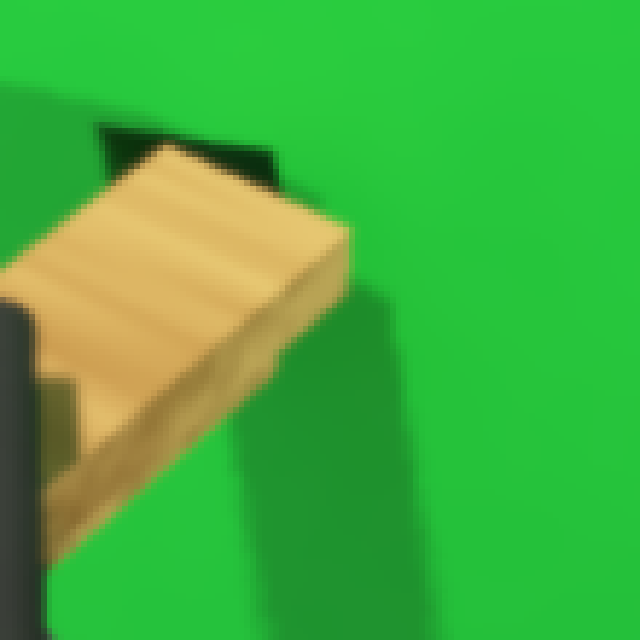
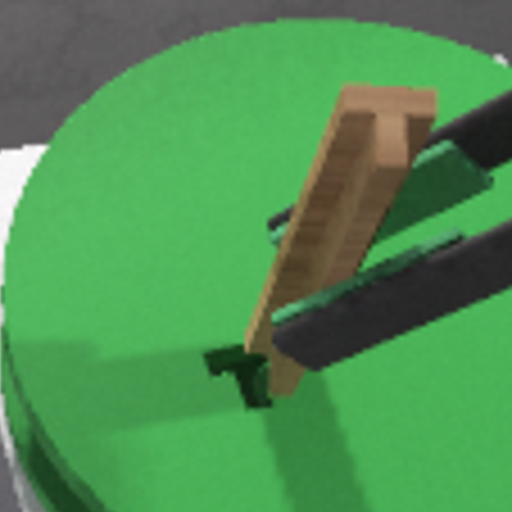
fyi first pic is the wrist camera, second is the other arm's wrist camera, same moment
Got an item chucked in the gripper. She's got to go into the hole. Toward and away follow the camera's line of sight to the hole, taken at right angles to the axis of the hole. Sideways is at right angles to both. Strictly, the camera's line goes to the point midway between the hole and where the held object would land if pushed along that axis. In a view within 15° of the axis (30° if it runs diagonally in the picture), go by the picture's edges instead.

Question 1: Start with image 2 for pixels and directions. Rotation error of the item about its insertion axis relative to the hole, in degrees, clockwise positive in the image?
+17
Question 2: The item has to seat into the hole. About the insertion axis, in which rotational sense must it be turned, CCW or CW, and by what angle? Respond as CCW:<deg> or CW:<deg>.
CCW:17
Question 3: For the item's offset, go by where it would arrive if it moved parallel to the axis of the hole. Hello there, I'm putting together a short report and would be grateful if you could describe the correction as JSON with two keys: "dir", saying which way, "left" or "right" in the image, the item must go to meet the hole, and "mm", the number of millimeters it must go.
{"dir": "left", "mm": 4.7}
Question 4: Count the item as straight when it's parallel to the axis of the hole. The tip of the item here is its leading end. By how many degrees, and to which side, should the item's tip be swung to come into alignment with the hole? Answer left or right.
2 degrees, right
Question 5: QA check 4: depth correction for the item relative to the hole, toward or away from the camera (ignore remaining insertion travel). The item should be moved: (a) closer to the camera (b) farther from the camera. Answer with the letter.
a
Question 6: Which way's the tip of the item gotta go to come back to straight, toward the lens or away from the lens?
Toward
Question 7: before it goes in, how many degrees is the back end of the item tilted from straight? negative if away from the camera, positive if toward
+3°
